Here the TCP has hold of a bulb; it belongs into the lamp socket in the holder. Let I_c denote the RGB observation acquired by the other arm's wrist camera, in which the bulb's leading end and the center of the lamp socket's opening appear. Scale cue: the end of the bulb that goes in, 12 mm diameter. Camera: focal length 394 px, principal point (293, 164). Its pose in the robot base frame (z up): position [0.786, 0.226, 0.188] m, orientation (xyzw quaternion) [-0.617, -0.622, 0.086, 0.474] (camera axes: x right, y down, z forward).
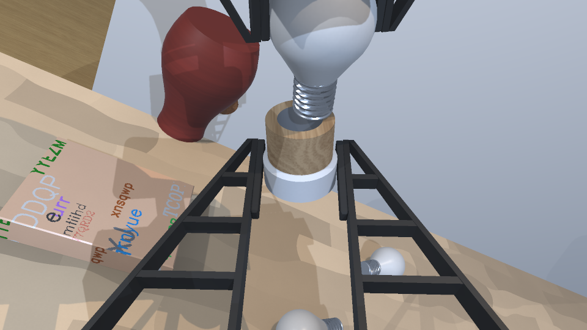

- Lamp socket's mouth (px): (300, 118)
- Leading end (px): (312, 108)
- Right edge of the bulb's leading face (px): (332, 109)
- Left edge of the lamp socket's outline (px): (277, 117)
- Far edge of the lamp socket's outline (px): (300, 105)
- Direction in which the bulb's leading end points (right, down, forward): [-0.04, 0.68, 0.73]
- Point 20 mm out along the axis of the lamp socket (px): (300, 51)
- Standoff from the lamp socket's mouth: 1 mm
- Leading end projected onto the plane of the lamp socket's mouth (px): (312, 112)
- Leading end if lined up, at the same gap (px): (300, 113)
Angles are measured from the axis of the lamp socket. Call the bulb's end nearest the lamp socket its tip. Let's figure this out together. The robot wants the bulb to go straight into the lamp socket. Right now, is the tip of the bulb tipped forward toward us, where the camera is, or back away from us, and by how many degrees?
Back away from us, 6 degrees.
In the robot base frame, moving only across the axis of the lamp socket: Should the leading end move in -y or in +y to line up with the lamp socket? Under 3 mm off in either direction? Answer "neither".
-y
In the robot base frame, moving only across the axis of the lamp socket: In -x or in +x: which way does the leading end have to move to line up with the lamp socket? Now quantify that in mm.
2 mm +x
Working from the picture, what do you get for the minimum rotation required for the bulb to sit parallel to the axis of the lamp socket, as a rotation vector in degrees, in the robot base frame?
[2, -6, -3]
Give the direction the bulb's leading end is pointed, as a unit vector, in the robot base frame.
[-0.05, 0.47, -0.88]
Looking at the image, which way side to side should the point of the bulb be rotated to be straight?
Right
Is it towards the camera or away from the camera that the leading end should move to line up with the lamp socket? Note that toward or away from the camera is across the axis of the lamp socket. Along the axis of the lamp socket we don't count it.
Towards
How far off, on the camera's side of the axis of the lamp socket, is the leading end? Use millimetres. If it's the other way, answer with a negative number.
-3
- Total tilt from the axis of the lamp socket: 7°
